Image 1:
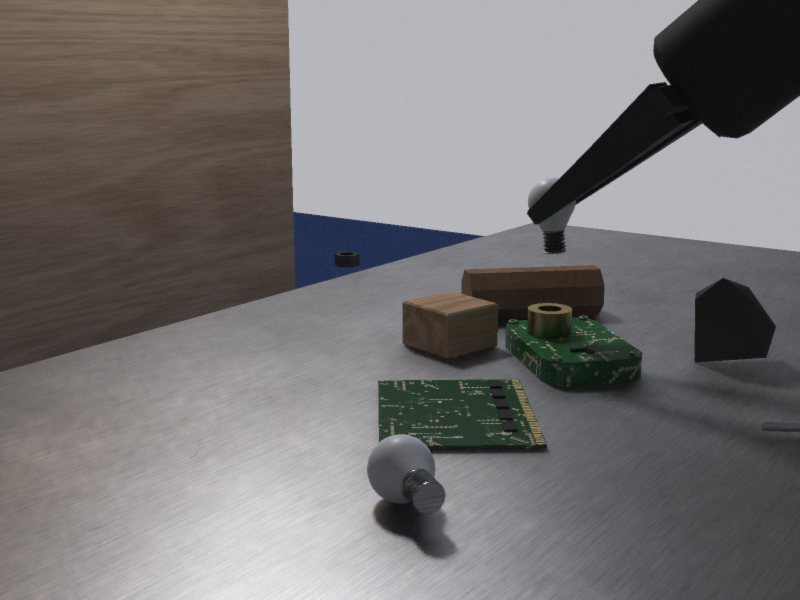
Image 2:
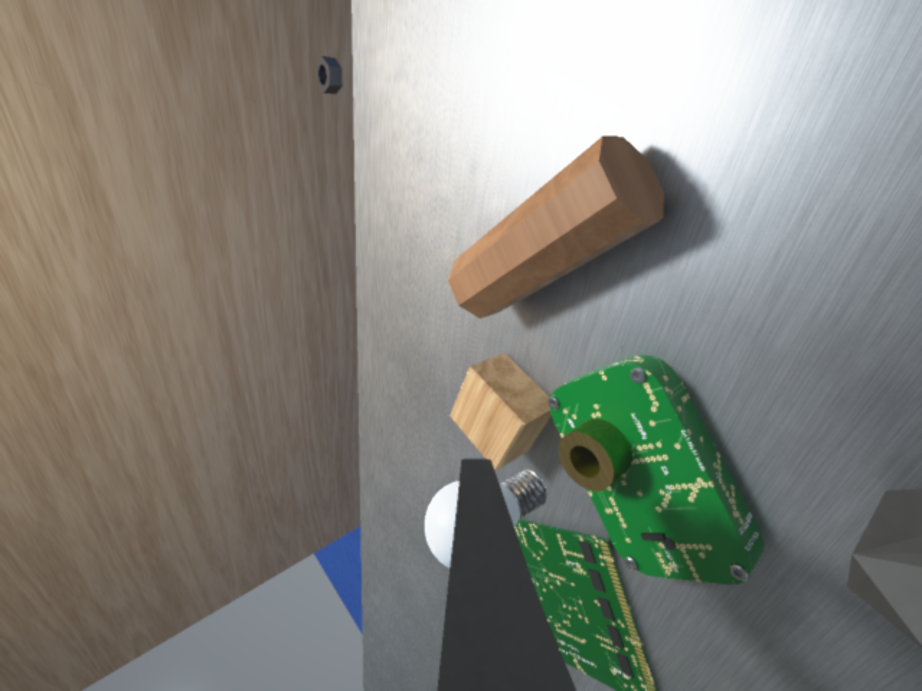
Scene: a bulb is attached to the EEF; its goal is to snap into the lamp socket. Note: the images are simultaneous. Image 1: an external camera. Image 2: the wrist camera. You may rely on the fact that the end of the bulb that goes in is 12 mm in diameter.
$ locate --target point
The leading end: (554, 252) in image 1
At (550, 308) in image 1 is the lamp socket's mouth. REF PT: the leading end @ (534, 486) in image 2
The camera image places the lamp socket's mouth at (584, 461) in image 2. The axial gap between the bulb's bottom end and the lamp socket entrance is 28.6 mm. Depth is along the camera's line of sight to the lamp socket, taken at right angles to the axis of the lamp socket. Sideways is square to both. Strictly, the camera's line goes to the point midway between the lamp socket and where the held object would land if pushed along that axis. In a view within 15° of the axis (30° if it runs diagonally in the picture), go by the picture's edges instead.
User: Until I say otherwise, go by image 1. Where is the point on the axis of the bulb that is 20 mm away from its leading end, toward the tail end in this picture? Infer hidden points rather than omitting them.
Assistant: (552, 213)

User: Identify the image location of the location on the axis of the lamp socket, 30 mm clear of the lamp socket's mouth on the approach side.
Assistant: (552, 251)

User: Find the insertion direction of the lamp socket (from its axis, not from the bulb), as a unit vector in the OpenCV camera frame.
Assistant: [0.00, 0.97, 0.24]

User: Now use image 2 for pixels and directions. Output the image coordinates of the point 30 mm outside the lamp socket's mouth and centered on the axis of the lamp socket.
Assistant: (531, 502)

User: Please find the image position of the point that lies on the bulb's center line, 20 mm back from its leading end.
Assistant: (485, 514)

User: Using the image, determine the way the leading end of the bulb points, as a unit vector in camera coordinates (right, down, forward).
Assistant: [0.82, -0.24, 0.52]

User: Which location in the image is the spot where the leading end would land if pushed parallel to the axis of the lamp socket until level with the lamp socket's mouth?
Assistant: (585, 449)

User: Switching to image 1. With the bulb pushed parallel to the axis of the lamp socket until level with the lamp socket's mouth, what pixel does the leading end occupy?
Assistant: (553, 306)

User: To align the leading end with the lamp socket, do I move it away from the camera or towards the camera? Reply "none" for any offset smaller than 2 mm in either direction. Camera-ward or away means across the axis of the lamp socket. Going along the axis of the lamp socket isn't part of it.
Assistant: Towards

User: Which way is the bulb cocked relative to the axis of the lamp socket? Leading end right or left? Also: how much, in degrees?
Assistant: 5.5 degrees right

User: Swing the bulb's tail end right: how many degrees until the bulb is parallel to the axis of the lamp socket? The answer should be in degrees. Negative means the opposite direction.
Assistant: 5.5

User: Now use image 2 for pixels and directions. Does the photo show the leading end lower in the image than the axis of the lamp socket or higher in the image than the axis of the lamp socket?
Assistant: Higher

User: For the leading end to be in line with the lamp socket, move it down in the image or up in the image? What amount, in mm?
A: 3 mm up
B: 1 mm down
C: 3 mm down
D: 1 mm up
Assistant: C
